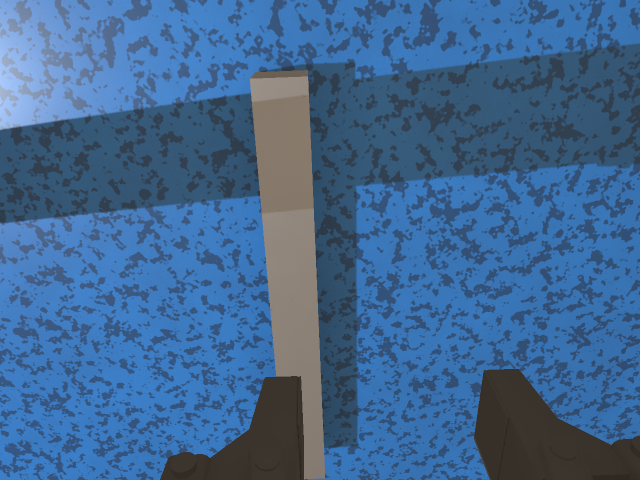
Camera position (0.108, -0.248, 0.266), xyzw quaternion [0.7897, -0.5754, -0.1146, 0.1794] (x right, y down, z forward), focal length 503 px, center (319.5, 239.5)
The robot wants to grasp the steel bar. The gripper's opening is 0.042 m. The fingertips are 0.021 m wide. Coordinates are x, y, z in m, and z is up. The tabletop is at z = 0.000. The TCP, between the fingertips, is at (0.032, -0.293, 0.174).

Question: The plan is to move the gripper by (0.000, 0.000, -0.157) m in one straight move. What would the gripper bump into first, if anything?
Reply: The steel bar
